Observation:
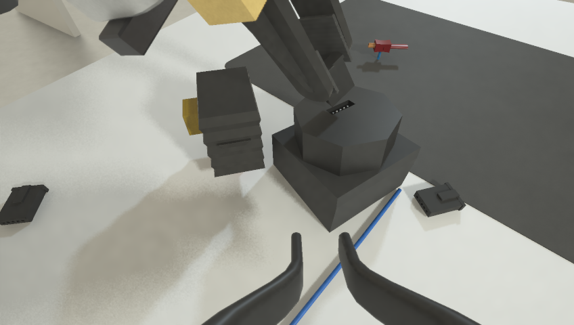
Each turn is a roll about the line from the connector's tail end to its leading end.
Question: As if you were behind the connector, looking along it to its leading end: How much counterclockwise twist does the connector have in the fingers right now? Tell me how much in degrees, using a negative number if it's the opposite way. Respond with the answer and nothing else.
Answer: -27.6
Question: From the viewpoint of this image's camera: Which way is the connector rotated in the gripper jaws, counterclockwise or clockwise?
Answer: Clockwise
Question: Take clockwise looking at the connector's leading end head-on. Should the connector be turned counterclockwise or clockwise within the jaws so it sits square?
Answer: Clockwise
